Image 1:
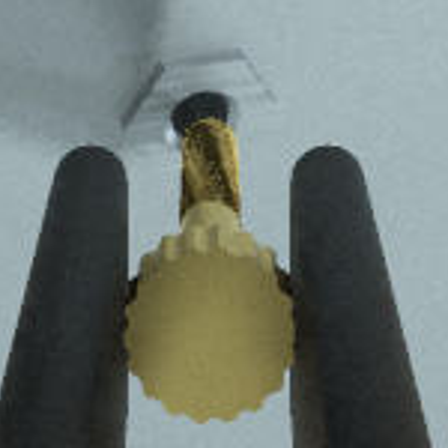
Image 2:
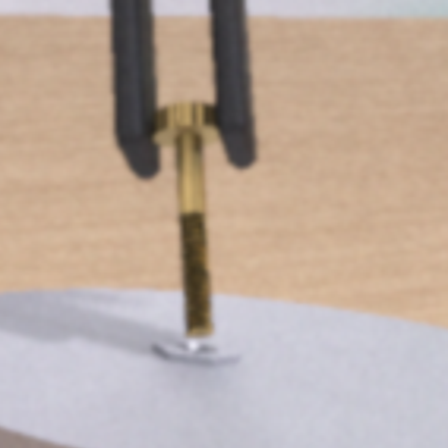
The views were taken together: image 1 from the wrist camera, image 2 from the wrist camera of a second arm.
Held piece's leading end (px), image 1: (210, 144)
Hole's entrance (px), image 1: (202, 121)
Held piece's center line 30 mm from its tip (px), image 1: (210, 281)
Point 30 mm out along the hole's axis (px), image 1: (296, 390)
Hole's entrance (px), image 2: (197, 347)
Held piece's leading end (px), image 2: (199, 335)
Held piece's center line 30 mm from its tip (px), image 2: (189, 162)
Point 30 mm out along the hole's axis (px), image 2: (223, 166)
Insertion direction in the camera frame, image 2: [-0.14, 0.99, -0.02]
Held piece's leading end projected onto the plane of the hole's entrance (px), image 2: (197, 348)
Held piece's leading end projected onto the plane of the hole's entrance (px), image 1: (204, 127)
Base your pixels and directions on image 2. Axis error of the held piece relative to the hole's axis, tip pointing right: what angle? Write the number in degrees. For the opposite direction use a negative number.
11
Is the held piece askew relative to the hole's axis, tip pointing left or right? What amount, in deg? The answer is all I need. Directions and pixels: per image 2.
Right, 11°
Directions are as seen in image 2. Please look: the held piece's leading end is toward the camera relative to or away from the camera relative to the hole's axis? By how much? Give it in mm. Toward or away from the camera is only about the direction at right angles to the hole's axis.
Toward, 1 mm
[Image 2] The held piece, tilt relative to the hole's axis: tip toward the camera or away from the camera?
Toward
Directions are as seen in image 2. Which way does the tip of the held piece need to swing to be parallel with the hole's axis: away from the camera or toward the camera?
Away
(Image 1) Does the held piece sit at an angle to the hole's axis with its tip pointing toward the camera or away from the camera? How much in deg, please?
Away, 27°
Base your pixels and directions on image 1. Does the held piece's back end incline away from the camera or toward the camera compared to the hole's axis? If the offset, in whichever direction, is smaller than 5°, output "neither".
Toward
